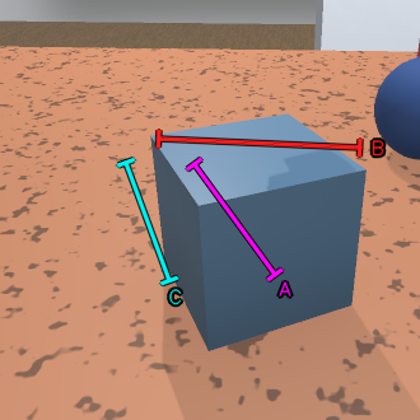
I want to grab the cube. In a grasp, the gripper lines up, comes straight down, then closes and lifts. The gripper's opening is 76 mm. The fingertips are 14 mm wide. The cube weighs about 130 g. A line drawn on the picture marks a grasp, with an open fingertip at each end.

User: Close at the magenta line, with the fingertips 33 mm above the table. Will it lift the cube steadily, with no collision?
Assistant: Yes
